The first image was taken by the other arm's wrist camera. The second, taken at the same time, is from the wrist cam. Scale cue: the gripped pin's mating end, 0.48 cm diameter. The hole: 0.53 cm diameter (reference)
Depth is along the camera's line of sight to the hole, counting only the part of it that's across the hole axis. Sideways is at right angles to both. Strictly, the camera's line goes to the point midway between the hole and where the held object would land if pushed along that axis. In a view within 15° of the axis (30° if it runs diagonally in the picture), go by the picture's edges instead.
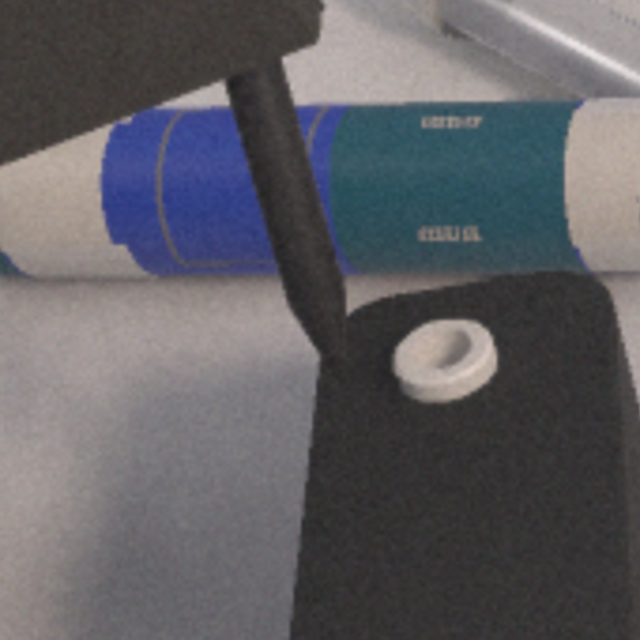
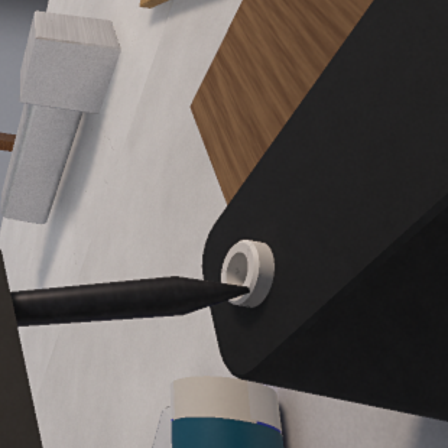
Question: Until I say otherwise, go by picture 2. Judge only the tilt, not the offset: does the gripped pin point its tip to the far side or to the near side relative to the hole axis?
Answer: Near side
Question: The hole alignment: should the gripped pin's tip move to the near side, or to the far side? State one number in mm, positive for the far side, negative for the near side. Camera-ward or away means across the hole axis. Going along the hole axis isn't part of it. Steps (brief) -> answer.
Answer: Picture 2: tip at (249, 289), hole at (236, 271)
Picture 1: tip at (340, 380), hole at (441, 348)
Let g be the gap along the axis, d the offset away from picture 2's camera, and s the offset downward in picture 2
s ≈ 2.0 mm
In picture 2 it looks -1.5 mm out along the axis: 0.9 g + 0.44 d - 0.01 s = -1.5
In picture 1 it looks -8.7 mm across the axis (right is positive): 0.82 d - 0.57 s = -8.7
Solving: g = 2.9 mm, d = -9.2 mm
Answer: 9.2
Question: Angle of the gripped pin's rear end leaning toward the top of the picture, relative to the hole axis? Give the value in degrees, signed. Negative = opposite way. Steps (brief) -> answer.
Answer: Tip at (249, 289)
20 mm back along its center line: (70, 304)
If it were straight, that would be at (74, 257)
The difference has a component of 49.1 px toward the bottom of the picture
At about 7.87 px/mm, that's 49.1 / 7.87 = 6.2 mm
Its rear end leans asin(6.2 / 20) = 18° that way, so its tip points toward the top of the picture
Answer: -18
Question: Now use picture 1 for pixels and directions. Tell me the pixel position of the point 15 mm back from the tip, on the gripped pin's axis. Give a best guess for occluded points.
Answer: (291, 208)
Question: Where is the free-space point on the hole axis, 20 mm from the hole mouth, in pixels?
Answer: (381, 162)
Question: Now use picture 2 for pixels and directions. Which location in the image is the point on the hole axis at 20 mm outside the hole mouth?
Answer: (82, 243)
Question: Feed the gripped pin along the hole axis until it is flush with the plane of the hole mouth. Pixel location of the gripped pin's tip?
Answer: (274, 294)
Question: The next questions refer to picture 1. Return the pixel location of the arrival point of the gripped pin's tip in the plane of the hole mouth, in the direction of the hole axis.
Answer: (349, 404)
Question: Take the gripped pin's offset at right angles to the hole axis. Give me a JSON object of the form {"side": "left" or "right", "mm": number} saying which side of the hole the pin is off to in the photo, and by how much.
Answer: {"side": "left", "mm": 8.8}
